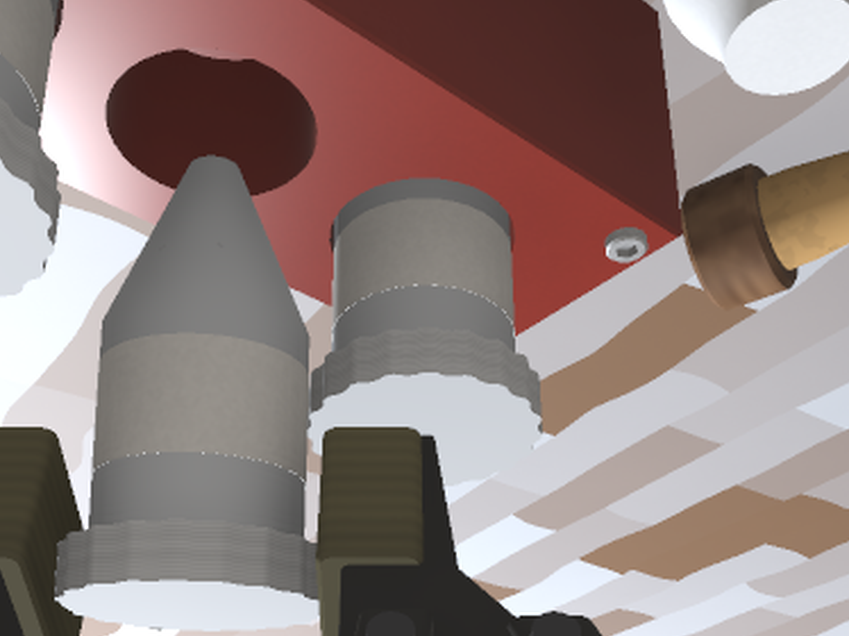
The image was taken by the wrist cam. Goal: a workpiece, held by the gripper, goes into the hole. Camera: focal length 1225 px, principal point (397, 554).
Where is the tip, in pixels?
(214, 169)
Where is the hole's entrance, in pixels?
(212, 129)
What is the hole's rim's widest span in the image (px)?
213
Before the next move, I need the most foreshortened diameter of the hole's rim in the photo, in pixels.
147
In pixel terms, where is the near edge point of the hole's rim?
(218, 49)
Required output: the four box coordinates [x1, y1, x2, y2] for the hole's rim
[105, 48, 317, 198]
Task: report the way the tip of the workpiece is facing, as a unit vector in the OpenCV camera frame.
[0.01, -0.97, 0.23]
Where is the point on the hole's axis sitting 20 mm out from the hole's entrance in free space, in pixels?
(202, 265)
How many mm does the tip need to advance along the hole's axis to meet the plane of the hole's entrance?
4.3 mm
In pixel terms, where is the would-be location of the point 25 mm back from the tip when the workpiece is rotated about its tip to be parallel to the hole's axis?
(201, 345)
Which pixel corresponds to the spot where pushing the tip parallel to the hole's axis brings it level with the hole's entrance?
(216, 141)
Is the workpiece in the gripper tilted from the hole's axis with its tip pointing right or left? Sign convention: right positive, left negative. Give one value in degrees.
-1
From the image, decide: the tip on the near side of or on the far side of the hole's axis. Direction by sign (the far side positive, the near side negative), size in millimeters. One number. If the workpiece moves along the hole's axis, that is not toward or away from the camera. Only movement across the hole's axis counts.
2.0
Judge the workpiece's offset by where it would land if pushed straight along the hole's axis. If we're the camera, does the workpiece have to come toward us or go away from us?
toward us
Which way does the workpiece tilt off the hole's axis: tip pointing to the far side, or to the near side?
Near side
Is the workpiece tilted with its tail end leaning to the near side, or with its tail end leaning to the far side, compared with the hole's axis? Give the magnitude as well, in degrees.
10 degrees to the far side
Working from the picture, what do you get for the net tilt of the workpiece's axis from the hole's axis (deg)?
10
